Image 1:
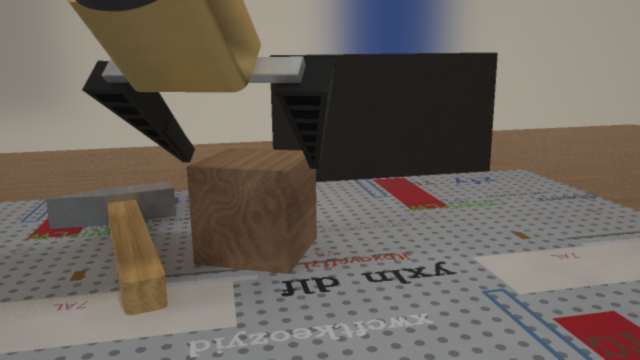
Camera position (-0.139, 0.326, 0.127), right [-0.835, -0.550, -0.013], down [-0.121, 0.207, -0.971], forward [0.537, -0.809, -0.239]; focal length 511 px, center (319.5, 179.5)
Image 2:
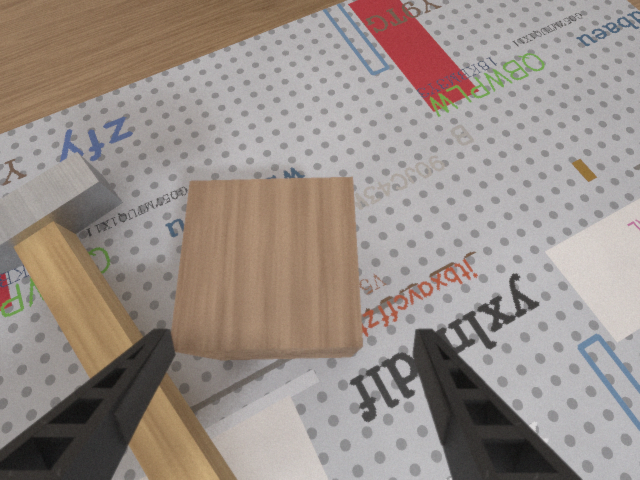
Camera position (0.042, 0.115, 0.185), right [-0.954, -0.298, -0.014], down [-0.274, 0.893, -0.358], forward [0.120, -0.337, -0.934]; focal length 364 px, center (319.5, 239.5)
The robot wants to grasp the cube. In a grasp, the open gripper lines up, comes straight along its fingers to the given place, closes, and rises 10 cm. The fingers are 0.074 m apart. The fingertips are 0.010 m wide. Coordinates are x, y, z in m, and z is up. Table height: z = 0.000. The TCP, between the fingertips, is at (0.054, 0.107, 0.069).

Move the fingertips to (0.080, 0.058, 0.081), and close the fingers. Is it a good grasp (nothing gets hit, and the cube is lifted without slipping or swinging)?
No.

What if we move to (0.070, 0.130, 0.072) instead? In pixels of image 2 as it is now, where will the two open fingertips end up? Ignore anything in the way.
(85, 401) and (344, 402)

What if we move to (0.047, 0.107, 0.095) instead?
(160, 341) and (470, 341)

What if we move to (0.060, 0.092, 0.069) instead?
(177, 288) and (405, 288)

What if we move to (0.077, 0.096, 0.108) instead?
(37, 246) and (365, 245)
